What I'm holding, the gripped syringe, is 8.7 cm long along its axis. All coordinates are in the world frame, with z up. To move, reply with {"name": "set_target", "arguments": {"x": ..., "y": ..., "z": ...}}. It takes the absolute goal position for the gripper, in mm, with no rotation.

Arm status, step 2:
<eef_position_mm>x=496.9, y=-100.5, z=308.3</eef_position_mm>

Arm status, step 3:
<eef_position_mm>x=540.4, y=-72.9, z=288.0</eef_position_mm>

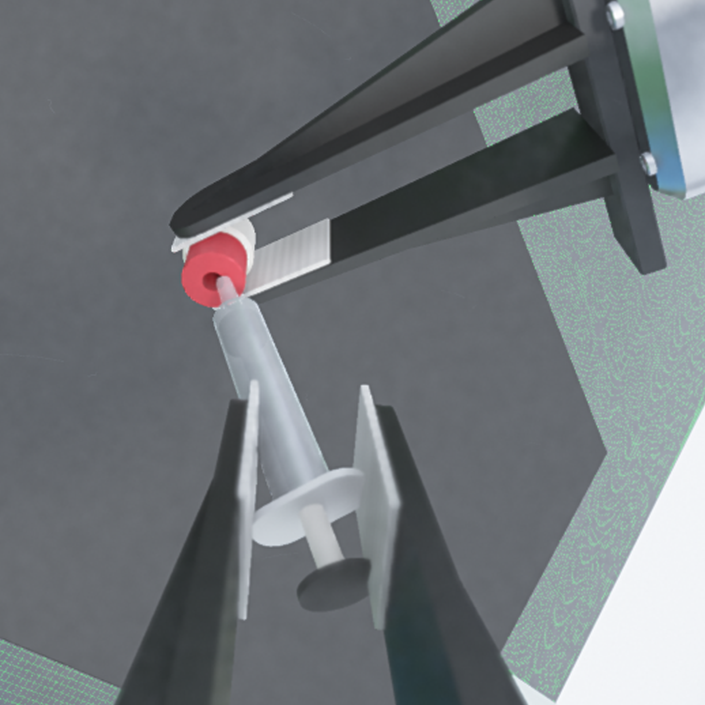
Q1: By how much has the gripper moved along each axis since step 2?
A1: x=43.5, y=27.6, z=-20.3
